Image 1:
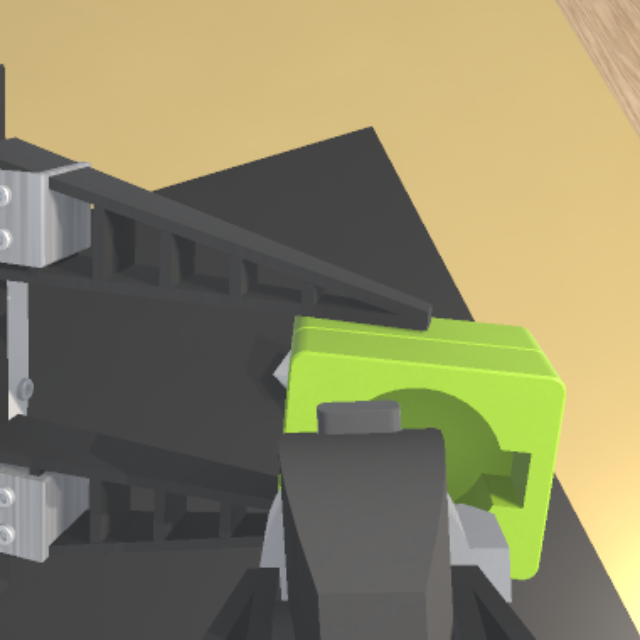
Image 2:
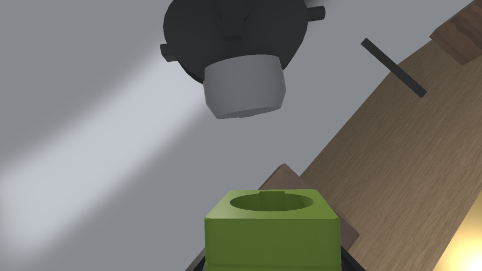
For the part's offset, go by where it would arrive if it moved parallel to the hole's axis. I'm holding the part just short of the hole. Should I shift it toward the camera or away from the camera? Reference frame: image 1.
I should shift it away from the camera.
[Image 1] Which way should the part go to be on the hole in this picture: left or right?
right
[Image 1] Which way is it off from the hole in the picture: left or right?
Left
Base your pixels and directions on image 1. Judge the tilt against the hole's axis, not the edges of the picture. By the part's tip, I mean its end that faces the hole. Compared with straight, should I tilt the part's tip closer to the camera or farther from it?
Closer to the camera.
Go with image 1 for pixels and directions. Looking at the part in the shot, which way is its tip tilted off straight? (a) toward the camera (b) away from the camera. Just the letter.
b
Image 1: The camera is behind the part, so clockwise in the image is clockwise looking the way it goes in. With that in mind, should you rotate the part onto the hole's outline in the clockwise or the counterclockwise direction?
Rotate it in the clockwise direction.
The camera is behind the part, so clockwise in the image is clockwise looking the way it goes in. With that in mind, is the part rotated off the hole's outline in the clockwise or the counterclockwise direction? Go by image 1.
It's rotated off in the counterclockwise direction.
